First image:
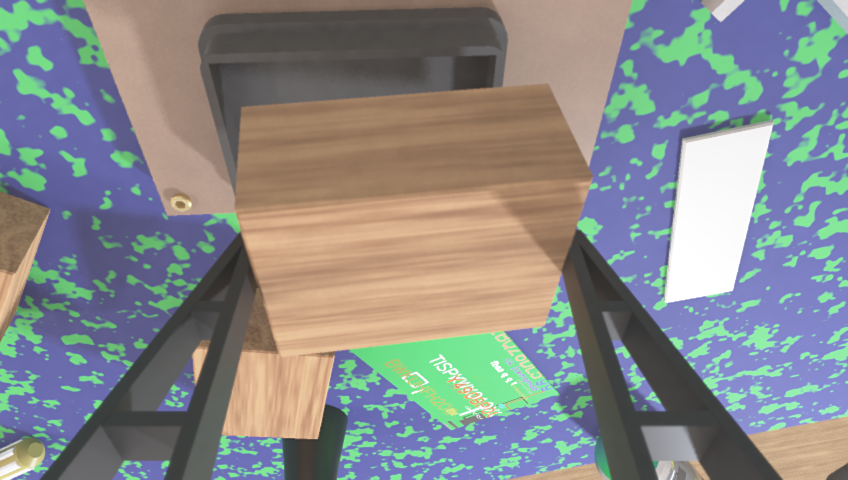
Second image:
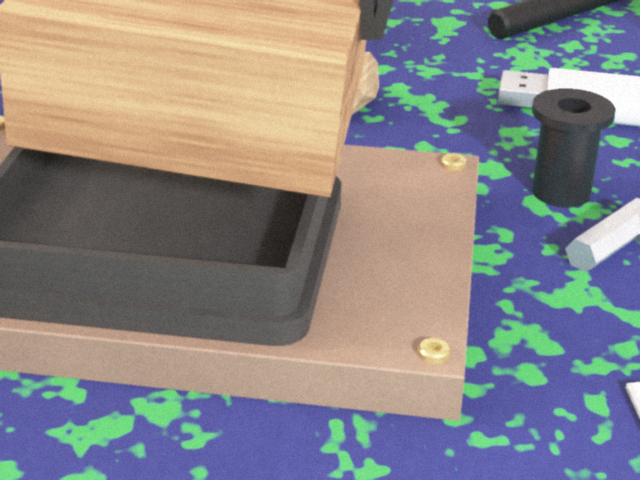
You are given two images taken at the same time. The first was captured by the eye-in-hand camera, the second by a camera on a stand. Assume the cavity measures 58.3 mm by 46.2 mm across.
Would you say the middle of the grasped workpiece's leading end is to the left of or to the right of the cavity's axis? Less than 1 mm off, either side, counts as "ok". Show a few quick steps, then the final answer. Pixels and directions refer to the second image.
Leading end at [197, 108], cavity at [153, 186]
Gap along the axis ≈ 15.2 mm
Pushed straight in, it lands at [200, 180]
Its miss has a component of 47.3 px to the right
Scale that way ≈ 5.32 px/mm
Offset = 47.3 / 5.32 = 8.9 mm
So: Right

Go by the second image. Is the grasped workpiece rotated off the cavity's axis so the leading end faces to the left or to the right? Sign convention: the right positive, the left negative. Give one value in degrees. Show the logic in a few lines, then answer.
Leading end at [197, 108]
20 mm back along its center line: [200, 8]
If it were straight, that would be at [192, 4]
The difference has a component of 6.7 px to the right
At about 5.8 px/mm, that's 6.7 / 5.8 = 1.2 mm
Its back end leans asin(1.2 / 20) = 3° that way, so its leading end points to the left
So: -3

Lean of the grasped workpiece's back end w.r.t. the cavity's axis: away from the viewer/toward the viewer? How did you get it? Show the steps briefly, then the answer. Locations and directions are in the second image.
If it were straight, the grasped workpiece would be seen about 64° from end-on
It's seen about 59° from end-on
Its back end leans 64 - 59 = 5° toward the viewer, so its leading end points away from the viewer
So: Toward

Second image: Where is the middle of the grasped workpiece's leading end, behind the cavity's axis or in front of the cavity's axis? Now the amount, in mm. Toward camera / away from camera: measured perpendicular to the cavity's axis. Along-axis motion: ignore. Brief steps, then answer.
The second image: leading end at [197, 108], cavity at [153, 186]
The first image: leading end at [399, 180], cavity at [360, 151]
Let g be the gap along the axis, d the offset away from the second image's camera, and s the offset to the right in the second image
s ≈ 8.9 mm
In the second image it looks 13.7 mm out along the axis: 0.87 g + 0.5 d - 0.01 s = 13.7
In the first image it looks 5.8 mm out along the axis: 0.6 g - 0.76 d - 0.27 s = 5.8
Solving: g = 15.2 mm, d = 1.2 mm
So: 1.2 mm behind

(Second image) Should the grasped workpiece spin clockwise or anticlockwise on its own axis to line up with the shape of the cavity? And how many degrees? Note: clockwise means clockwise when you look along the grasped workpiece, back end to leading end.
0 degrees

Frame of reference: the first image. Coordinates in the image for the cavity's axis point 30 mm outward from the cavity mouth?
[360, 244]

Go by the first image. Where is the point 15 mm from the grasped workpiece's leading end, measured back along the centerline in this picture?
[408, 234]

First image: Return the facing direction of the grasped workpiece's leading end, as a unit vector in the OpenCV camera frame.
[-0.14, -0.75, 0.65]

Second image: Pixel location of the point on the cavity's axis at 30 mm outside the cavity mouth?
[143, 36]

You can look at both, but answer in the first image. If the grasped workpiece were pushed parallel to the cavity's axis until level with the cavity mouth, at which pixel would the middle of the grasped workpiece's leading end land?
[396, 137]

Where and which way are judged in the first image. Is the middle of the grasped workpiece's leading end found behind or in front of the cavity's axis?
In front

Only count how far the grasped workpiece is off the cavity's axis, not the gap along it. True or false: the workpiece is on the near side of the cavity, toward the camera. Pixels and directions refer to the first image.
True
